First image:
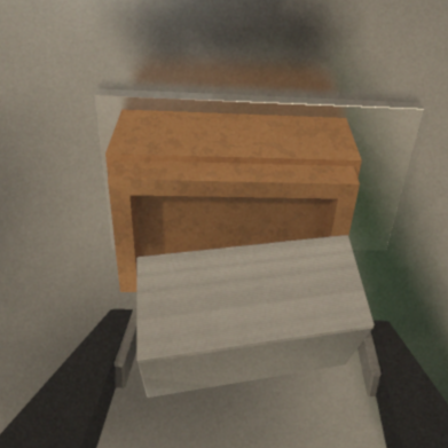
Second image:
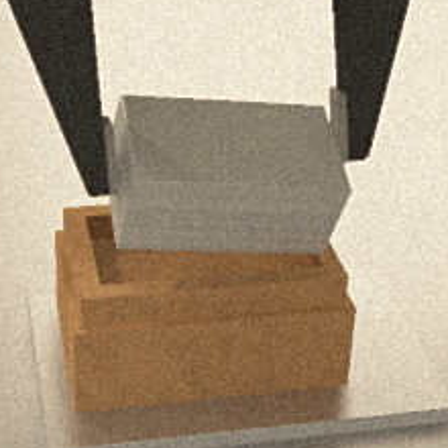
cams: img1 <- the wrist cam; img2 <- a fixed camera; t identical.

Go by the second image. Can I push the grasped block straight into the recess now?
No. Swing the grasped block's tail end 11° left and 16° farther from the camera, pivoting on its leading end. Move the grasped block 2 mm left. Then guide it straight in.

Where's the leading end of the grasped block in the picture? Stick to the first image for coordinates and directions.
(243, 270)

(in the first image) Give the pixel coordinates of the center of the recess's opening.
(234, 240)

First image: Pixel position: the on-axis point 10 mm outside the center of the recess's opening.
(234, 267)

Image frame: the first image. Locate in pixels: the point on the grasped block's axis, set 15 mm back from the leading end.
(251, 327)

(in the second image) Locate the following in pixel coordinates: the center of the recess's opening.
(200, 240)

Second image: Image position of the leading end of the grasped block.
(211, 207)

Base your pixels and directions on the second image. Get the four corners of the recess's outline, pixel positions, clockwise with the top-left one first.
(84, 216), (288, 201), (322, 266), (100, 285)

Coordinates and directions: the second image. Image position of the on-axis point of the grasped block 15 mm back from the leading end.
(226, 166)

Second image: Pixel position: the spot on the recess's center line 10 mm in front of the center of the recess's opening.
(201, 206)

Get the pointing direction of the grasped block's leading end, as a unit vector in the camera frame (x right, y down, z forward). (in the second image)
[-0.22, 0.72, 0.66]

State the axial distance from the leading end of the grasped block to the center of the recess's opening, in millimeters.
10

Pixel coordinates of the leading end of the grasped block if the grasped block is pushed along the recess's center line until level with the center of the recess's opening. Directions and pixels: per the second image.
(210, 241)

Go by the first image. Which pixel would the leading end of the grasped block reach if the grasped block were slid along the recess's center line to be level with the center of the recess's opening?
(242, 243)

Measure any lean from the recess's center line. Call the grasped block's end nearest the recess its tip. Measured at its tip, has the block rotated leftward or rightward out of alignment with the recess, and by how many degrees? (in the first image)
Leftward, 7°

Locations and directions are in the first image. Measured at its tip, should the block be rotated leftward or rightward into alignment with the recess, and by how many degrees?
Rightward, 7°
